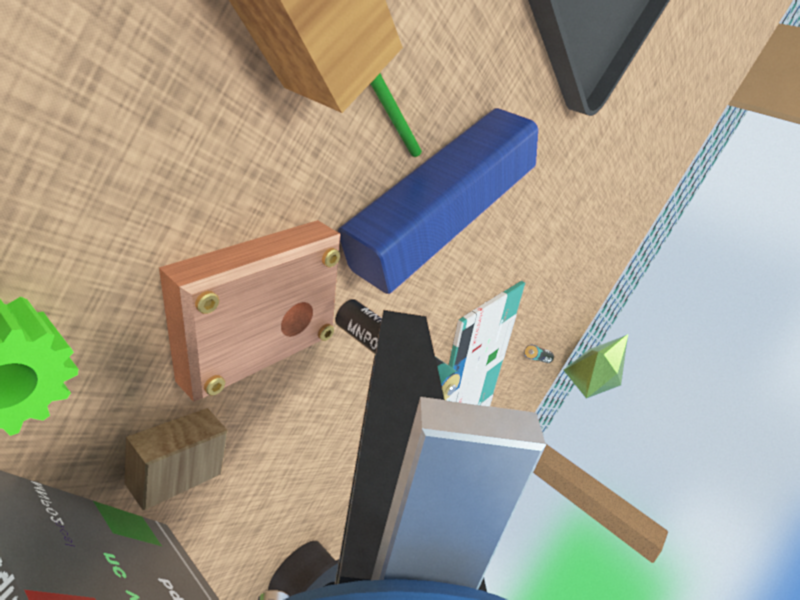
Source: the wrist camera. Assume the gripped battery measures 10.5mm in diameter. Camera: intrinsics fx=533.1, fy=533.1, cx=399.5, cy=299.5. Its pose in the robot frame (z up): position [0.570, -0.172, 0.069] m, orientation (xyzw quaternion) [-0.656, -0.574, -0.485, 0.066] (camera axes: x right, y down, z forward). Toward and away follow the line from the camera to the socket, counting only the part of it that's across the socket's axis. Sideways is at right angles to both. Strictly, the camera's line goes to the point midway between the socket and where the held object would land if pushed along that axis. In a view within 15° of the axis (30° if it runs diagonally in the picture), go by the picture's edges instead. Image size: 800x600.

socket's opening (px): (297, 319)
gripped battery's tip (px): (346, 312)
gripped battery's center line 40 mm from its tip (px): (438, 380)
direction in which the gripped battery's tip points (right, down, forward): [-0.71, -0.48, 0.51]
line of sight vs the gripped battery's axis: 55°
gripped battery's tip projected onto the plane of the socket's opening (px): (333, 303)
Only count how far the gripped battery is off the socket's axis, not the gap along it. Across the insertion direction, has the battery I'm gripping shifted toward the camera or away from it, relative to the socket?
It has shifted away from the camera.
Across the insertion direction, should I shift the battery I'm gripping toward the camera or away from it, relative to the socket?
I should shift it toward the camera.
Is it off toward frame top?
Yes
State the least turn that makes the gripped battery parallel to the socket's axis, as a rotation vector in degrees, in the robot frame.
[0, -1, 0]
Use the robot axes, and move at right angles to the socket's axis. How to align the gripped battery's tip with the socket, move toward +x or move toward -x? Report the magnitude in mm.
+x, 0.2 mm
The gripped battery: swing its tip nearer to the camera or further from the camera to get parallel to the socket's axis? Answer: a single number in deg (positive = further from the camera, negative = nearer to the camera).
1
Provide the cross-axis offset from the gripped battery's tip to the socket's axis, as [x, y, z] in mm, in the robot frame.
[0.2, -15.0, 0.0]
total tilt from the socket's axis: 1°
